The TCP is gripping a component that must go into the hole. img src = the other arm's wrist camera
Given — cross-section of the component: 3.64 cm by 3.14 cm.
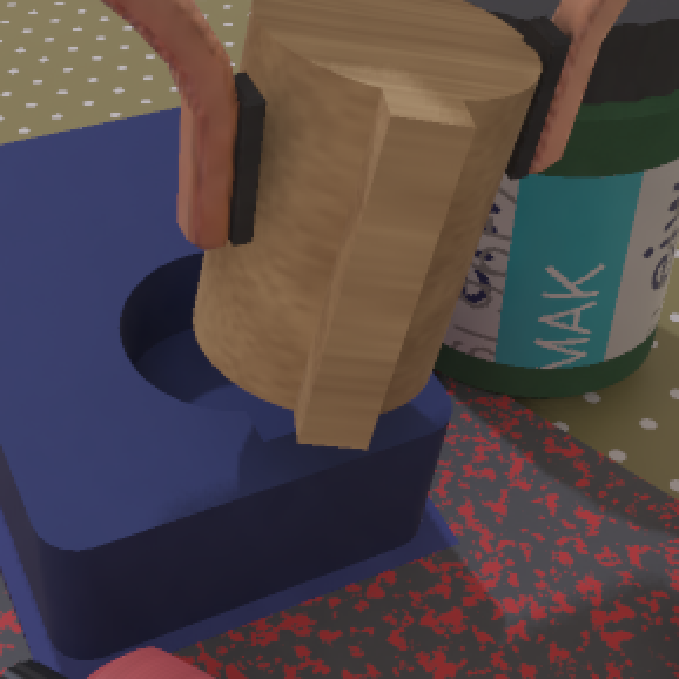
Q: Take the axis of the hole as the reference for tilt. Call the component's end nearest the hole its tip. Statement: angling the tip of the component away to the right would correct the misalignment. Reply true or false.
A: true
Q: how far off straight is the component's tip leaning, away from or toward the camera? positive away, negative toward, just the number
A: -8.8°
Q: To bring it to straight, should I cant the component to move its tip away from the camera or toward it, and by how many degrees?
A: Tip away from the camera, 8.8°
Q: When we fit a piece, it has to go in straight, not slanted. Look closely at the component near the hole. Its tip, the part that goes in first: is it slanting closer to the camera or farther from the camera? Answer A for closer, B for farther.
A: A
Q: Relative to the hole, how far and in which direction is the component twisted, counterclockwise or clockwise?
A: It's twisted 21.9° clockwise.
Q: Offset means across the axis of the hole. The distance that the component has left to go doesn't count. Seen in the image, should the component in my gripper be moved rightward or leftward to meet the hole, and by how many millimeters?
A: Leftward, 11 mm
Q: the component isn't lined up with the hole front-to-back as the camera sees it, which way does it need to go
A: back, away from the camera
